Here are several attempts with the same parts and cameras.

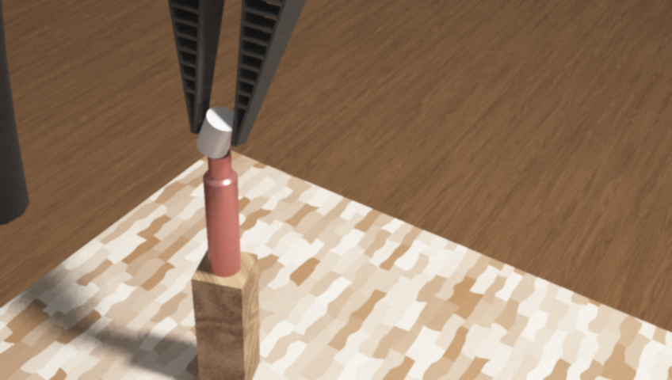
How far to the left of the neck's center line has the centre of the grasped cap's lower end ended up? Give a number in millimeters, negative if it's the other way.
4.5
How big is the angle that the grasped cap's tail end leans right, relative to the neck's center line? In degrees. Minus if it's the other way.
17
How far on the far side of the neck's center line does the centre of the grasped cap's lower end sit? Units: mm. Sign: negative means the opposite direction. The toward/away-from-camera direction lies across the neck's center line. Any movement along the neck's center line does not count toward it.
1.2
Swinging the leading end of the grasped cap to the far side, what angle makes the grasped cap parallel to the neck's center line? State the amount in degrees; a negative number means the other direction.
-12
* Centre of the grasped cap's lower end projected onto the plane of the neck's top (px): (212, 151)
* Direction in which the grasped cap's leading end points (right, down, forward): [-0.36, 0.63, 0.68]

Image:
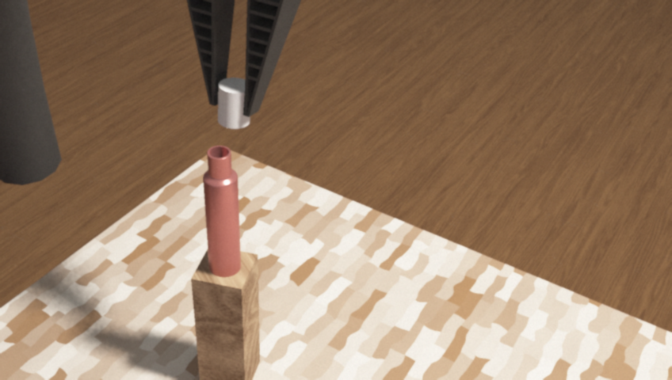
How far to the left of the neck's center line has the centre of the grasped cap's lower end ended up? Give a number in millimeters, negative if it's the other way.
-11.0
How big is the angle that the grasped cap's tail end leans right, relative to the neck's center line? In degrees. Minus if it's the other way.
4
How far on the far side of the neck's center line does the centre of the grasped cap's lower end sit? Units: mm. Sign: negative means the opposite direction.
16.2
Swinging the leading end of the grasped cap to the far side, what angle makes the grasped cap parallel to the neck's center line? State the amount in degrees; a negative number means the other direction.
2
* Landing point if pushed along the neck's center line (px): (234, 138)
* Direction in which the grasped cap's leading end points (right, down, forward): [-0.10, 0.82, 0.57]

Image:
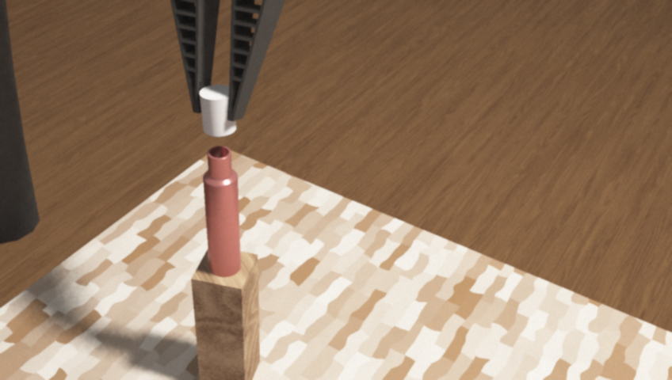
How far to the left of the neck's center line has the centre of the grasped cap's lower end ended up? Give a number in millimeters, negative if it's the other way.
-1.4
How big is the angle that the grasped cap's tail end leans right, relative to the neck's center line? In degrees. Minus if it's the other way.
-2
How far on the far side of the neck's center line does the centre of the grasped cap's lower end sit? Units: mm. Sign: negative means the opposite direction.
4.8
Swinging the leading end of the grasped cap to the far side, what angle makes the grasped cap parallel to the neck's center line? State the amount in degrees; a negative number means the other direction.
5
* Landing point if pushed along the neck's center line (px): (220, 148)
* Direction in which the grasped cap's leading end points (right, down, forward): [0.01, 0.84, 0.55]

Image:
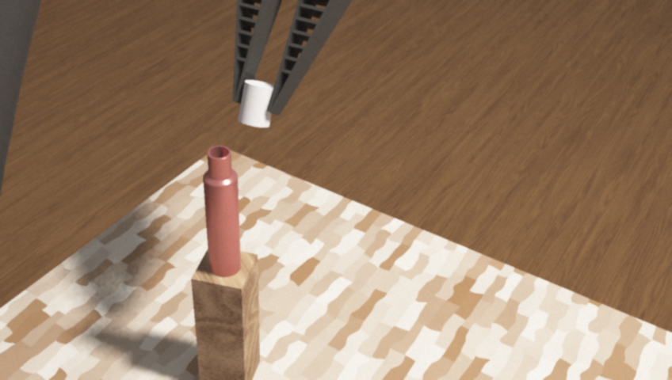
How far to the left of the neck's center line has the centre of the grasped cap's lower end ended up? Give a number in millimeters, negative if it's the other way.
-24.1
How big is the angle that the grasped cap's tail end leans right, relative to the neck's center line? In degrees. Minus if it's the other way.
12
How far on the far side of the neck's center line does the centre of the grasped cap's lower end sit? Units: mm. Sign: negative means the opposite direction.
15.5
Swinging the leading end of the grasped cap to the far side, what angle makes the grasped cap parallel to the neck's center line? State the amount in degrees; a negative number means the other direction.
21
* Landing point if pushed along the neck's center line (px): (253, 138)
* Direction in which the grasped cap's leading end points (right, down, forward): [-0.21, 0.94, 0.26]

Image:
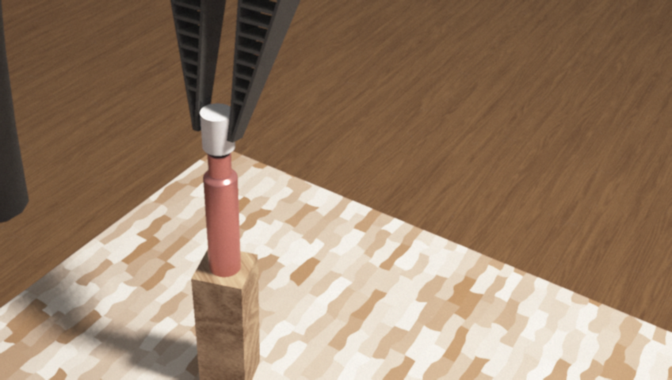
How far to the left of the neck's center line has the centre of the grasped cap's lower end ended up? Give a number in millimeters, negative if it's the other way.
0.0
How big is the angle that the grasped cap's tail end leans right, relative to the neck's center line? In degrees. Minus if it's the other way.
0
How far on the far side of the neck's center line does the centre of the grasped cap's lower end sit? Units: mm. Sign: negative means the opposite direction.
0.0
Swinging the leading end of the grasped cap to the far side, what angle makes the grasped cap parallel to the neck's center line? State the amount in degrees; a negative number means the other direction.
0
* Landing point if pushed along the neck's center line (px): (219, 152)
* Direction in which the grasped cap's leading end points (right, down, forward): [-0.04, 0.79, 0.61]

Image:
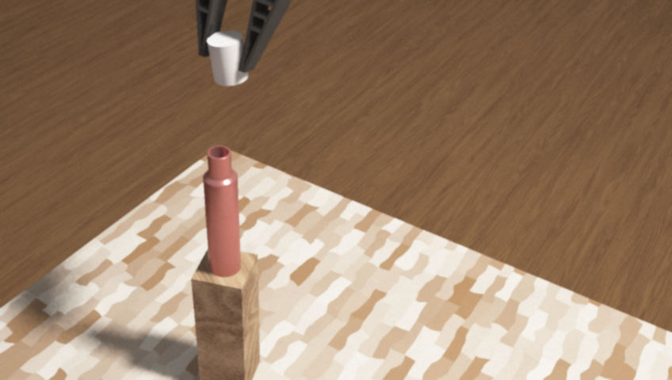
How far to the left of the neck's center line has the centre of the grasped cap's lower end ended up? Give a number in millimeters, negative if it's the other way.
-10.2
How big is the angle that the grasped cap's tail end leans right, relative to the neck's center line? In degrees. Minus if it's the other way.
-7
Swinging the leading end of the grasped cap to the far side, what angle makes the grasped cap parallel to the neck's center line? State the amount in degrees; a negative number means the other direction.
2
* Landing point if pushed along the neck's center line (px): (234, 151)
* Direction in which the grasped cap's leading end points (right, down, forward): [0.07, 0.80, 0.60]
